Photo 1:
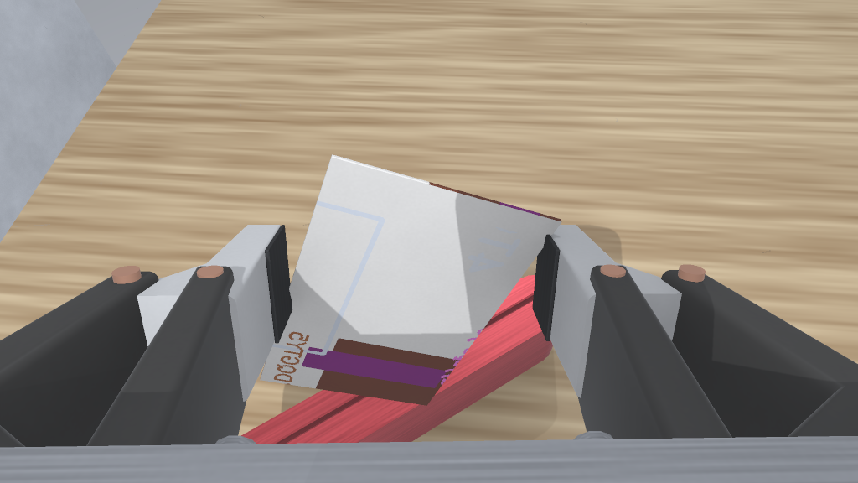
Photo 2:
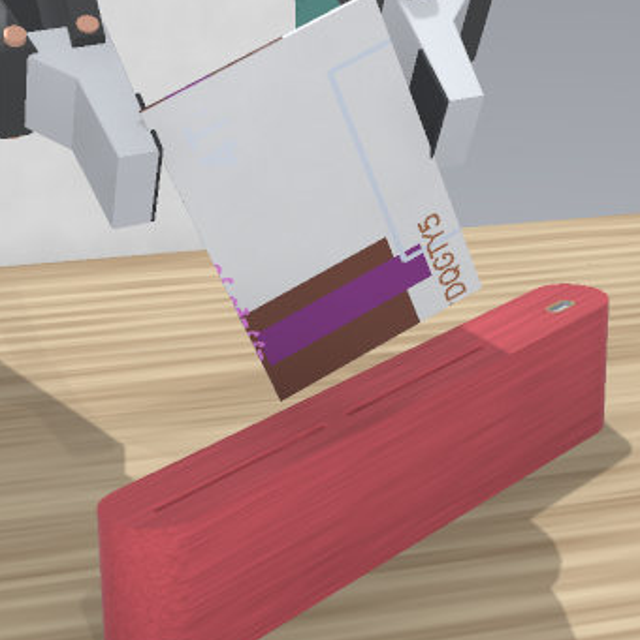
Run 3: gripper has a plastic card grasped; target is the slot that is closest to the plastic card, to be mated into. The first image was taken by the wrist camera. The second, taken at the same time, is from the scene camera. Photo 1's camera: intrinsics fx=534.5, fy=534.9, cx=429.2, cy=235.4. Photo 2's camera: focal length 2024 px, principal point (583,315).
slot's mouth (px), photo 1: (318,420)
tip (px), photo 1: (347,392)
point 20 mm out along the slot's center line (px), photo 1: (303,402)
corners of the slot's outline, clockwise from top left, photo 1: (240,462), (388,377), (390,381), (242,467)
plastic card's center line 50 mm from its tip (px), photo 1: (399,293)
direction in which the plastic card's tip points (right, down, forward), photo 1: [-0.37, 0.69, 0.62]
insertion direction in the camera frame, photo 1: [0.04, 0.57, 0.82]
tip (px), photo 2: (382,343)
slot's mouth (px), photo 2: (418,377)
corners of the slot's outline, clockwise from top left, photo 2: (345,412), (480,344), (485,345), (350,413)
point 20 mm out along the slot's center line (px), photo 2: (419,299)
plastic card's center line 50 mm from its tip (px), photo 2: (313,182)
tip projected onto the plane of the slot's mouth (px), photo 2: (382,392)
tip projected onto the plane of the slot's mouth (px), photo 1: (353,404)
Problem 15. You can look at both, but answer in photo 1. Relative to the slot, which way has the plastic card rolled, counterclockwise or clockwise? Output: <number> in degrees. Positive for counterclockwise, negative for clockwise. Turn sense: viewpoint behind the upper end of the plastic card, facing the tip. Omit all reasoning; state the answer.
-30
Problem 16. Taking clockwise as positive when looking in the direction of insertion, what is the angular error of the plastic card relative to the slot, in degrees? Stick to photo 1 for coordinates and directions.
30°
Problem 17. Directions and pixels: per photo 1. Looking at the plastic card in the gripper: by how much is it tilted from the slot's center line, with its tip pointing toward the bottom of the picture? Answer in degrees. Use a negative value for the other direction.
+12
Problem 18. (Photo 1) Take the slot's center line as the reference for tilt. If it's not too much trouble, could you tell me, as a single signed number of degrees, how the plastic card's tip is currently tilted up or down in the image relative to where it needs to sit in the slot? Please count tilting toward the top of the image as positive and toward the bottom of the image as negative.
-12°
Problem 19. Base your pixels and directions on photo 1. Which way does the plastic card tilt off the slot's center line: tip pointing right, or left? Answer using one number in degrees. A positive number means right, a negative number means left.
-24
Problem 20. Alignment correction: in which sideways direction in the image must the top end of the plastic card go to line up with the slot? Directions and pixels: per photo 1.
Left
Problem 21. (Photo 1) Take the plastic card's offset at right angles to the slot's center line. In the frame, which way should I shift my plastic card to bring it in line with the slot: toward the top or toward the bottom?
bottom
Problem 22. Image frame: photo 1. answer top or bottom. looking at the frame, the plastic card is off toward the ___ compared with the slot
top
